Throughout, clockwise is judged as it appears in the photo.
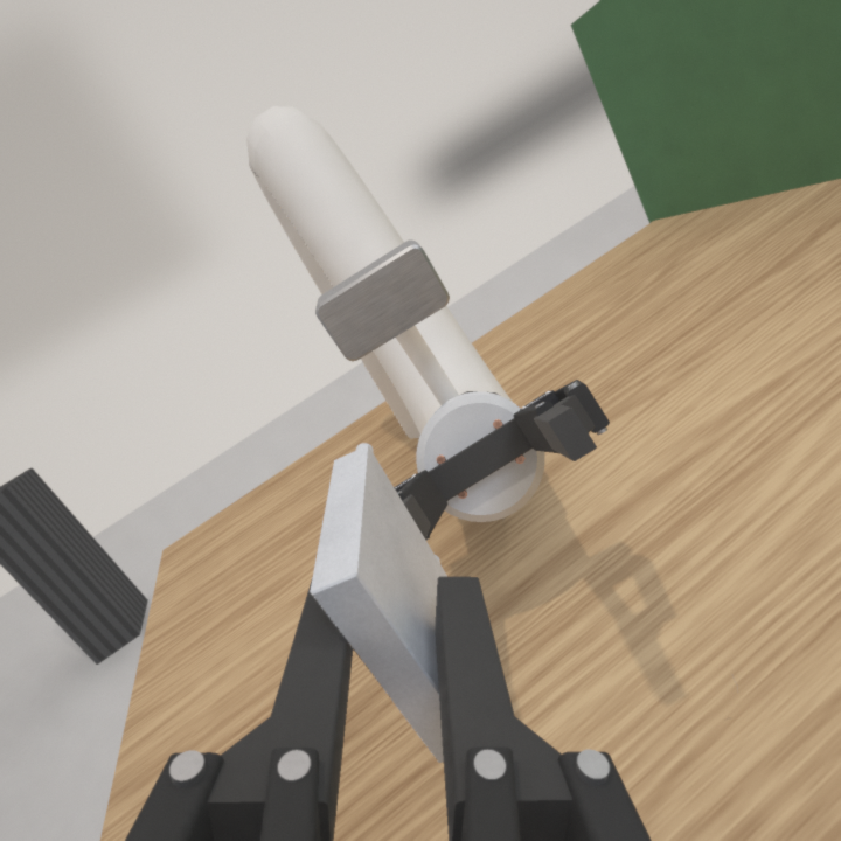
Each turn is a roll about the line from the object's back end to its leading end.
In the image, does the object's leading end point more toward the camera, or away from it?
Away
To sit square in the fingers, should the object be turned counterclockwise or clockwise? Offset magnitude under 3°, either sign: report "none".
Clockwise
